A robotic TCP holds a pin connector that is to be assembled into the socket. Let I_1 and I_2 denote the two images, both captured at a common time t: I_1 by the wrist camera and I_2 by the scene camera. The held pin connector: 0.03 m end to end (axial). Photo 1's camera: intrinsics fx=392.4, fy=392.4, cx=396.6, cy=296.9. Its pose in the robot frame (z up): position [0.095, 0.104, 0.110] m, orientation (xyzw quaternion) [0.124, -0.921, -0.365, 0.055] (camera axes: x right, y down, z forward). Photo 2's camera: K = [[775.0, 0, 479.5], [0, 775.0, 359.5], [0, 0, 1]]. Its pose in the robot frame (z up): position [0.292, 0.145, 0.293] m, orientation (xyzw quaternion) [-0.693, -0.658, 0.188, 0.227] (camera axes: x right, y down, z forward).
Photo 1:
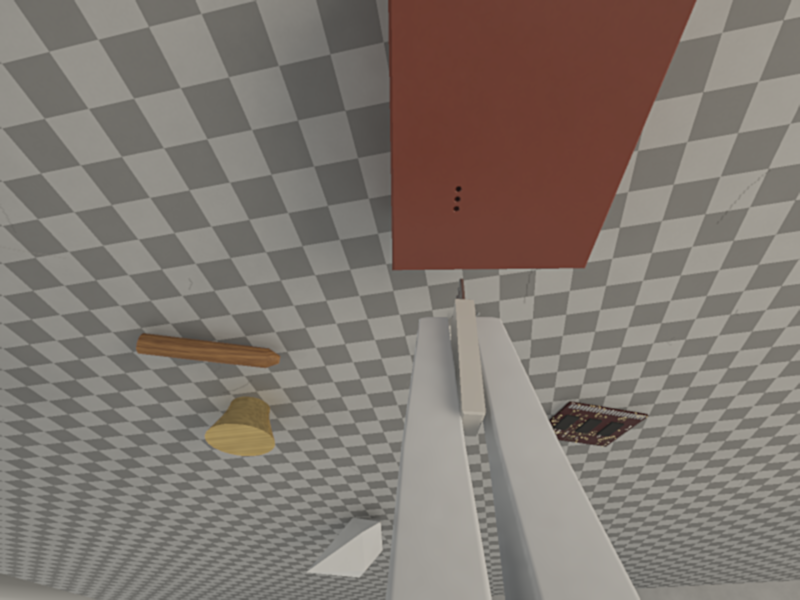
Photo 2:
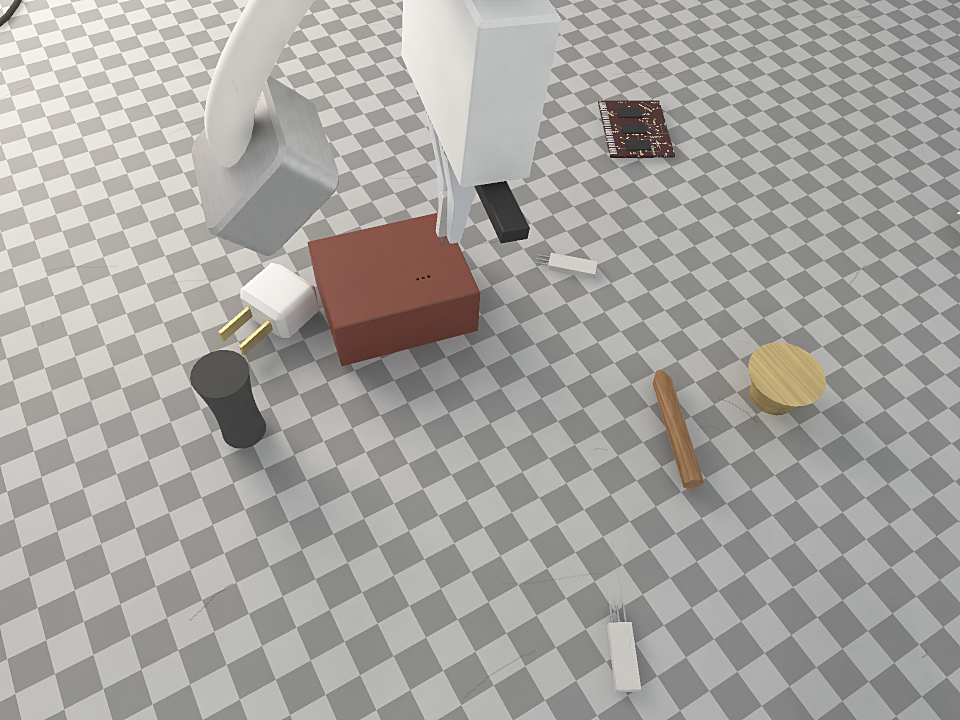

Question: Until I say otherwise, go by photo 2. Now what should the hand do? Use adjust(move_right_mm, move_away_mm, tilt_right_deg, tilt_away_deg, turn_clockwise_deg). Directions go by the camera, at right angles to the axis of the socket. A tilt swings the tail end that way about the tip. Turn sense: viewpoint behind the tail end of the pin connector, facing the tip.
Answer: adjust(-9.8, -2.0, -5, 2, -1)
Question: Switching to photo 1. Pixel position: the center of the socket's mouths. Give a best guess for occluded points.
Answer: (457,199)
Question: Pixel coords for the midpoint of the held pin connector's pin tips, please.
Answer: (459,288)
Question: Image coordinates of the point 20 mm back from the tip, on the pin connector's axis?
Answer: (465,369)
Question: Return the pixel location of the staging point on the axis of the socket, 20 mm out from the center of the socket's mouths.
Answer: (469,251)
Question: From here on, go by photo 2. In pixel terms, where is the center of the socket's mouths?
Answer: (423,277)
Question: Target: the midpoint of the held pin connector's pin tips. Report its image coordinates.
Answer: (445,243)
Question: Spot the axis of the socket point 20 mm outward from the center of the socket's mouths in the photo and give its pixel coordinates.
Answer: (422,246)
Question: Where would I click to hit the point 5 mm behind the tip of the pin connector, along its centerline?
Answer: (446,235)
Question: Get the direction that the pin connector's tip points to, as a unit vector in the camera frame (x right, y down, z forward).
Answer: [-0.13, 0.53, 0.84]
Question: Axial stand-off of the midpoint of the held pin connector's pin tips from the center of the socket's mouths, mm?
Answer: 19.7 mm
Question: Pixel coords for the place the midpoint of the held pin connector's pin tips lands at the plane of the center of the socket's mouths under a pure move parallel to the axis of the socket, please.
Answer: (445,273)
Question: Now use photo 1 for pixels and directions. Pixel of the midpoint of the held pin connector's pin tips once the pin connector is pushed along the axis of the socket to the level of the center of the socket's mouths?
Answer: (449,235)
